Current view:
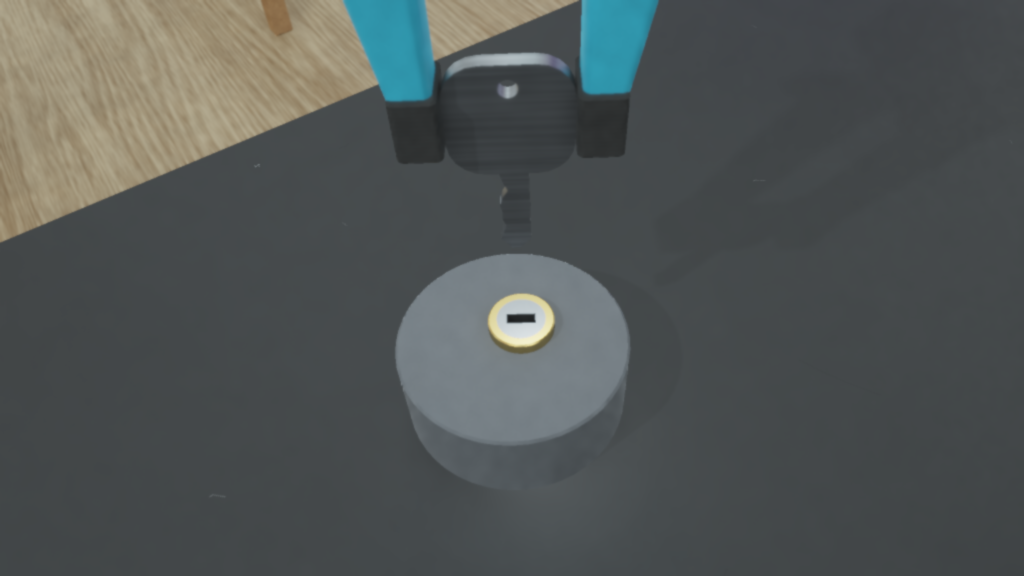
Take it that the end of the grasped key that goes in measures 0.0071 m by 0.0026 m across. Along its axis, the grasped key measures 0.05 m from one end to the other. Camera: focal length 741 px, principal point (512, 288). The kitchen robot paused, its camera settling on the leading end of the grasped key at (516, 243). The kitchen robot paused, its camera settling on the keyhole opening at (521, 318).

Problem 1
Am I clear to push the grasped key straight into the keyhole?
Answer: Yes. It's lined up and straight, so push it straight in.
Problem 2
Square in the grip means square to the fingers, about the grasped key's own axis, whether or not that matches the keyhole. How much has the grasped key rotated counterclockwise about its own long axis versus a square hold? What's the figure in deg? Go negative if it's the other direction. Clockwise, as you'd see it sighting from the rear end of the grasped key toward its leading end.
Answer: 0
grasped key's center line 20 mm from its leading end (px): (512, 179)
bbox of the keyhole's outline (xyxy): [506, 313, 535, 323]
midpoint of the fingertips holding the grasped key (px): (510, 138)
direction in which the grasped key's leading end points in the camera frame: [0.04, 0.64, 0.76]
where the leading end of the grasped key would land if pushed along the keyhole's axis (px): (521, 317)
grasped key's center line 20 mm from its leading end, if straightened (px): (512, 179)
